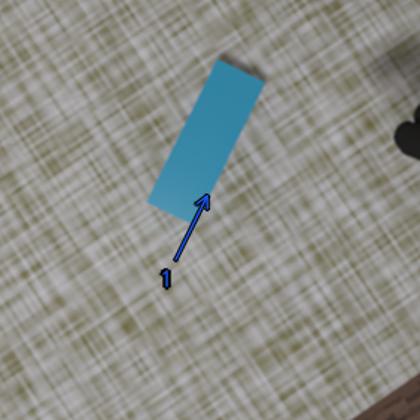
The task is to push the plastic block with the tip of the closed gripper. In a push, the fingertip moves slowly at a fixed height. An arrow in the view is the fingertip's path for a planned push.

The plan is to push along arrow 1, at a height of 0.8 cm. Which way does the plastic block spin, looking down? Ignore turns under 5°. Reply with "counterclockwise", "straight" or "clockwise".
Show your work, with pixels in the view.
The push goes from (175, 260) to (207, 195).
In the view, it goes mostly up.
The center of mass is at (205, 142).
The push's line passes right of the center of mass.
Pushing up, right of the center of mass, turns it counterclockwise.
Answer: counterclockwise
